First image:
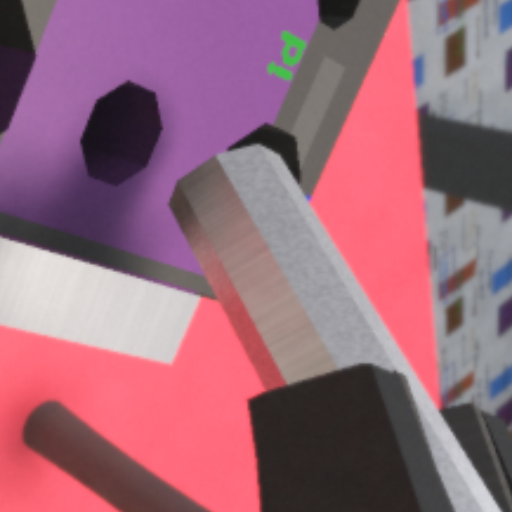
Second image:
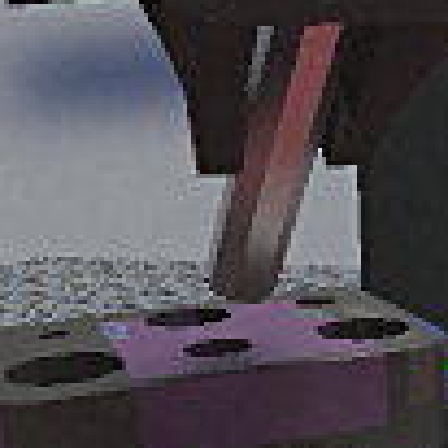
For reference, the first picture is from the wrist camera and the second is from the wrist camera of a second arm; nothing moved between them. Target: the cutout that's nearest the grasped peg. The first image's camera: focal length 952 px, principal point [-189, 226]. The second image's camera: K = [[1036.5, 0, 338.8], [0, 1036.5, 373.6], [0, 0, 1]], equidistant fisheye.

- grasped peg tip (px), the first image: [222, 180]
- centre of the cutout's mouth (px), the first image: [122, 134]
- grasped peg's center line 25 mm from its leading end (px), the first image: [315, 342]
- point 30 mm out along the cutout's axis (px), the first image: [304, 189]
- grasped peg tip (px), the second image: [240, 278]
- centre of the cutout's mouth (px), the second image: [217, 347]
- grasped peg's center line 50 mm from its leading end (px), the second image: [292, 84]
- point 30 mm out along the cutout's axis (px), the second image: [207, 207]
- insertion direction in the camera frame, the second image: [0.05, 0.96, 0.28]
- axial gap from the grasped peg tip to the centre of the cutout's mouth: 15 mm
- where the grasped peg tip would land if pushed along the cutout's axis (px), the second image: [245, 345]
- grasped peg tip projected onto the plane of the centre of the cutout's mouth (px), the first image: [143, 154]
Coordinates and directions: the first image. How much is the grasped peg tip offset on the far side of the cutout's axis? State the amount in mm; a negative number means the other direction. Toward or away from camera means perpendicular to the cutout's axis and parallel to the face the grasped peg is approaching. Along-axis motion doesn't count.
6
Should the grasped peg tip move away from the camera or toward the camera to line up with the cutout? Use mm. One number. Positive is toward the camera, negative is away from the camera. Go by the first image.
6
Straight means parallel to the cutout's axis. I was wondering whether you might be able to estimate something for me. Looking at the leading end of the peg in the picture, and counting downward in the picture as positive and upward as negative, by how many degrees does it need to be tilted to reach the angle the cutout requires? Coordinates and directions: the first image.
+37°
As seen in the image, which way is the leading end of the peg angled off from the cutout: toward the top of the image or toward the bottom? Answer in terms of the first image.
top
